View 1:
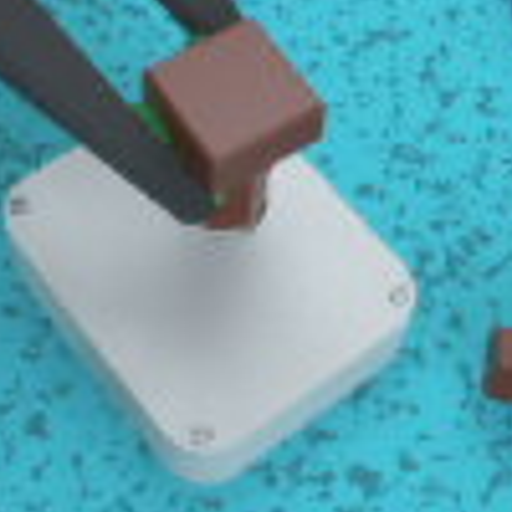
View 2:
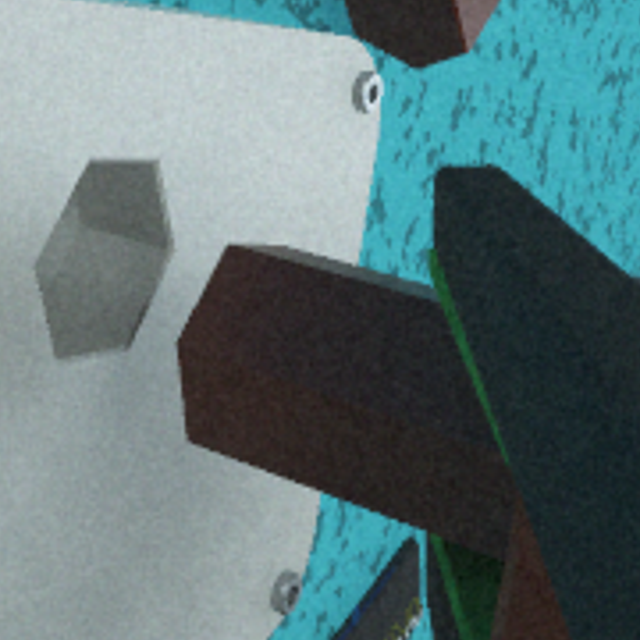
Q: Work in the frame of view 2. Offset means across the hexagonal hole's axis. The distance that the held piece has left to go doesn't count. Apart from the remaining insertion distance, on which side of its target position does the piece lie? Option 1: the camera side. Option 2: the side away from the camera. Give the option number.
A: 2
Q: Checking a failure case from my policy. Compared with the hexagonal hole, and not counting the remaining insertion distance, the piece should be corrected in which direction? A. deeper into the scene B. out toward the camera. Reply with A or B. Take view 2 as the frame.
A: B
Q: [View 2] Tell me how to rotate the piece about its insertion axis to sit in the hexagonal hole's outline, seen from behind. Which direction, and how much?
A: Counterclockwise, 4 degrees
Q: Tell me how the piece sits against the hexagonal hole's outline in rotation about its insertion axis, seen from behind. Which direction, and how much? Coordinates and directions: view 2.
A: Clockwise, 4 degrees
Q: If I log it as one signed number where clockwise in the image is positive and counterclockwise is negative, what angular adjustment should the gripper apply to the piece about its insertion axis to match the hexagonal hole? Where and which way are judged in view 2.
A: -4°
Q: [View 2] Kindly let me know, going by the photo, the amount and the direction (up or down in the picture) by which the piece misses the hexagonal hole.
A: Down, 3.2 mm
